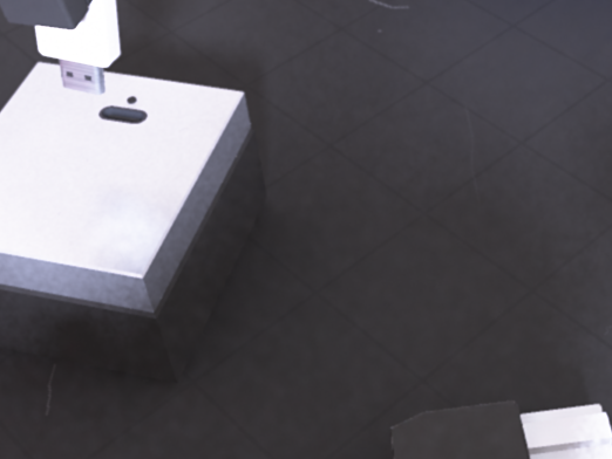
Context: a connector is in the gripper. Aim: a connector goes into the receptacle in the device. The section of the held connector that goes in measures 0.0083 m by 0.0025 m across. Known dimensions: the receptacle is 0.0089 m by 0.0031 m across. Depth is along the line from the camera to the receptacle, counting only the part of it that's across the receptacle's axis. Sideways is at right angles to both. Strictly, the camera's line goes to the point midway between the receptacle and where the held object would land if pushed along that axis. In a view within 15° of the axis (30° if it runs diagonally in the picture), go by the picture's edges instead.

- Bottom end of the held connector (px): (84, 89)
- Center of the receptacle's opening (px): (123, 114)
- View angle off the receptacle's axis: 51°
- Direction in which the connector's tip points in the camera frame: [-0.07, 0.80, 0.60]
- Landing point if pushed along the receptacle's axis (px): (103, 148)

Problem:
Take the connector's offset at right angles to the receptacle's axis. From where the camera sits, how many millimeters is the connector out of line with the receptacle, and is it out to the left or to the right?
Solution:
5.5 mm, to the left

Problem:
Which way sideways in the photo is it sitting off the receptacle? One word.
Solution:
left

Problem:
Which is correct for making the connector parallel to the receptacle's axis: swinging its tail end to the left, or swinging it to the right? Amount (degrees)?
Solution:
9° left

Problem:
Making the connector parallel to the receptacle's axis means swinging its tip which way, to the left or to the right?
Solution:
Right

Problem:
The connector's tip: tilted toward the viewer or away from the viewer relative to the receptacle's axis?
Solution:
Toward

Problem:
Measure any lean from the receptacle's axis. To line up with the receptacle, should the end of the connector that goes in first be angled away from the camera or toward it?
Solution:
away

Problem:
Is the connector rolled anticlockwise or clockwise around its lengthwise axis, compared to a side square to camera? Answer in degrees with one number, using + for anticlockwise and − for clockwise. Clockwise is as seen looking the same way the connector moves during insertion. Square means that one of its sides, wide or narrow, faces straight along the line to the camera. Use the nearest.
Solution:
-31

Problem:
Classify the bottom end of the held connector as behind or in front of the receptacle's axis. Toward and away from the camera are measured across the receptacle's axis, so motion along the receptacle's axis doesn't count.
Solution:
In front

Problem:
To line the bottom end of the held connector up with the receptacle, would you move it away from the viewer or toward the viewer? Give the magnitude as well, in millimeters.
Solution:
8.2 mm away
